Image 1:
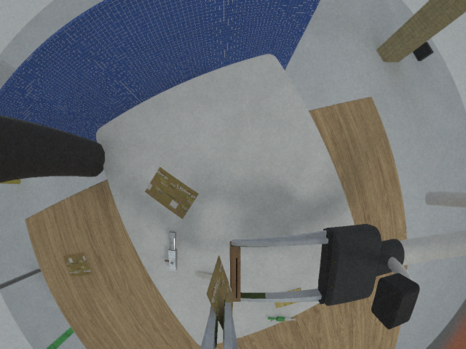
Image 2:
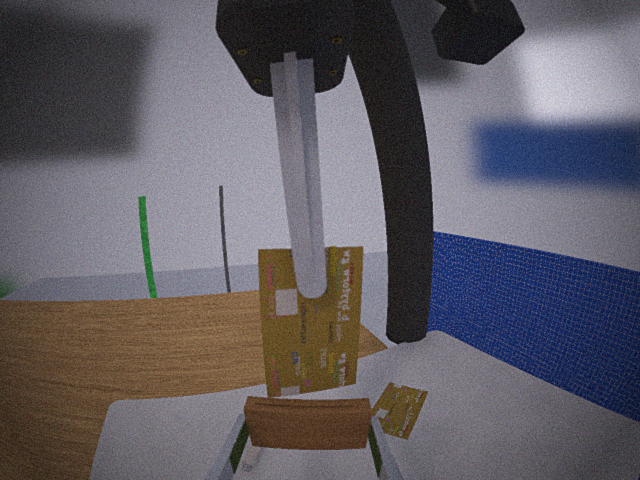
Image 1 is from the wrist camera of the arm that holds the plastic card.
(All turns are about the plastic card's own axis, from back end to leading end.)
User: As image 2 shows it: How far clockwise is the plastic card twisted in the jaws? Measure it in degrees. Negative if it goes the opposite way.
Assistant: -17
